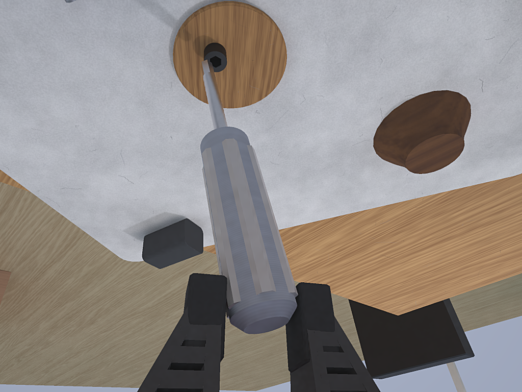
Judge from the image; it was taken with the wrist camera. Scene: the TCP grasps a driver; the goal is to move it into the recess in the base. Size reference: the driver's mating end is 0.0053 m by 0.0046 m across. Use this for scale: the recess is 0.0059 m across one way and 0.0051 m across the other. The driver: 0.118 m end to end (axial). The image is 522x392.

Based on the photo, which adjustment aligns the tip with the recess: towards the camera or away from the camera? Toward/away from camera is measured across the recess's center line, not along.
Away

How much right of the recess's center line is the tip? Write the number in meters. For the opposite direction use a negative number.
-0.0043

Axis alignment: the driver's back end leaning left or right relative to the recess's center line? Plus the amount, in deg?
Right, 7°

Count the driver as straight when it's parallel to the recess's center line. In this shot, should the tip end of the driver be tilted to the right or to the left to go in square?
It should be tilted to the right.

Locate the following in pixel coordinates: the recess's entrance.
(215, 62)

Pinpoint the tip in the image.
(206, 64)

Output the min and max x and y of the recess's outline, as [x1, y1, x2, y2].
[209, 56, 221, 67]

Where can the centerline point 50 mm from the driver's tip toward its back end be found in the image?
(223, 141)

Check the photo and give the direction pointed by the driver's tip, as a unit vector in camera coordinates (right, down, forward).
[-0.22, -0.78, 0.58]

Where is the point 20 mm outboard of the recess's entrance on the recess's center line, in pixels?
(216, 88)

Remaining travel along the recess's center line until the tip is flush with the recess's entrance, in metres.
0.0056 m

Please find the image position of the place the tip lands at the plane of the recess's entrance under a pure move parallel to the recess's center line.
(206, 57)
